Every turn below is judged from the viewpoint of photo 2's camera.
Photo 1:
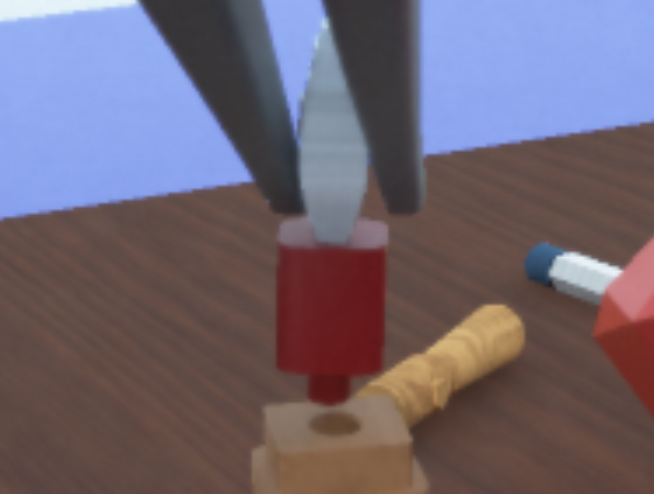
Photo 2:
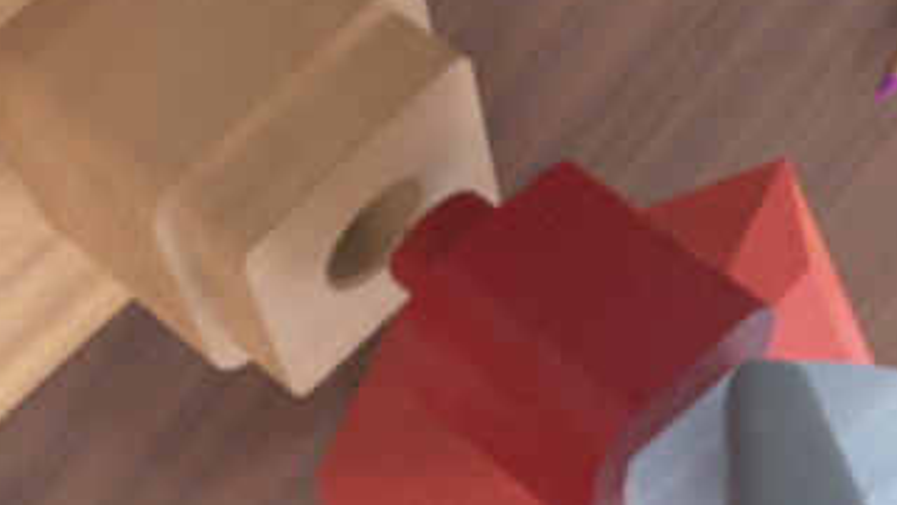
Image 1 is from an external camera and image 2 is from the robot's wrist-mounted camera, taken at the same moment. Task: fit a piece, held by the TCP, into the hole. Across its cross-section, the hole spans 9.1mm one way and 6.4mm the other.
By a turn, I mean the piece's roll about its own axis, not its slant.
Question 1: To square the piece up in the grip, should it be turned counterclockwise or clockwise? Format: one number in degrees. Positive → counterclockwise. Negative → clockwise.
-10
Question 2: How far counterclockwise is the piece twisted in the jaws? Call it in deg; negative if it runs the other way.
10
